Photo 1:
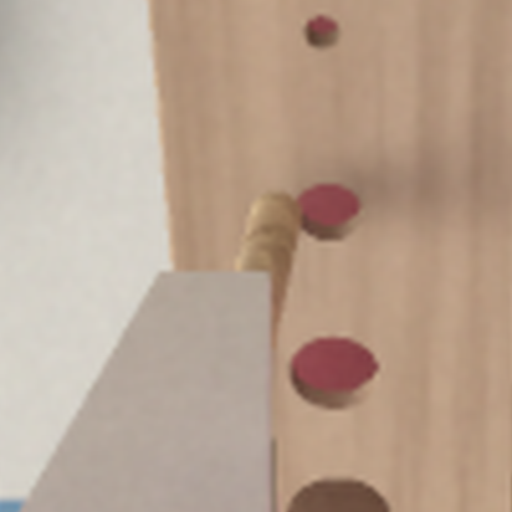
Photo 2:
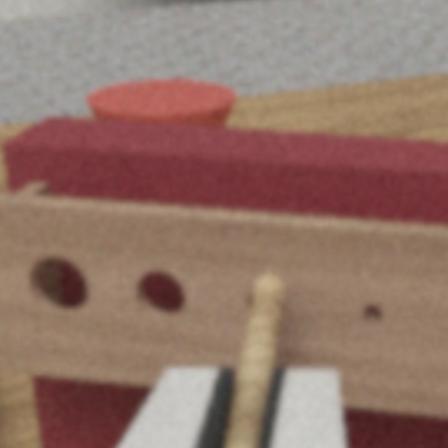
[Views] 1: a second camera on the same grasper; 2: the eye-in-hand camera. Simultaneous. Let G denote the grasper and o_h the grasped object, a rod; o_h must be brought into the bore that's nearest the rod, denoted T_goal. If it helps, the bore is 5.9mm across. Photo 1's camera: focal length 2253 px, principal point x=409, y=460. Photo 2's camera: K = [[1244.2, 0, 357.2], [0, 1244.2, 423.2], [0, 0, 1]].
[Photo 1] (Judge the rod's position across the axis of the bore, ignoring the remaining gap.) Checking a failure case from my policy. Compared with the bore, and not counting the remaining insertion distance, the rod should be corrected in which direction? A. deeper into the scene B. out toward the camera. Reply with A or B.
A
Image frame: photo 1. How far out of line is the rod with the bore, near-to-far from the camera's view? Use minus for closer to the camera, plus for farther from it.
-1 mm
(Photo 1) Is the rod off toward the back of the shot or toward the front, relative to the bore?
Toward the front
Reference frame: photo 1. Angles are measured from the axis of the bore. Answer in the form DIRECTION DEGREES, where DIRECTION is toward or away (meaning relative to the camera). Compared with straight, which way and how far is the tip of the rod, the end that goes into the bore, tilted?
away 12
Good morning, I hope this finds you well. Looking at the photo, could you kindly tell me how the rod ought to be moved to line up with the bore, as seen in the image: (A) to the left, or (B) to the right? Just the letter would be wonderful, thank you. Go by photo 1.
B
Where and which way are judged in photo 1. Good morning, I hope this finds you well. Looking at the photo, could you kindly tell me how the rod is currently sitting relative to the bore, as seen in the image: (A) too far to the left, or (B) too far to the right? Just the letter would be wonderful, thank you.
A
